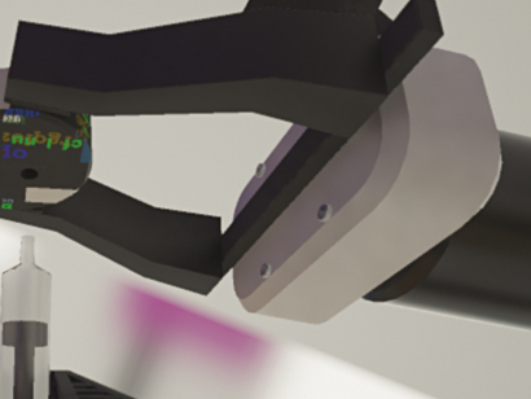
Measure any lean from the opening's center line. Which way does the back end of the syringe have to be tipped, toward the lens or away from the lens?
Toward the lens
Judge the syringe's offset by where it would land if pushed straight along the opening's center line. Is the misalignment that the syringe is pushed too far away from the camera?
Yes
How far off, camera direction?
3 mm too far from the camera.
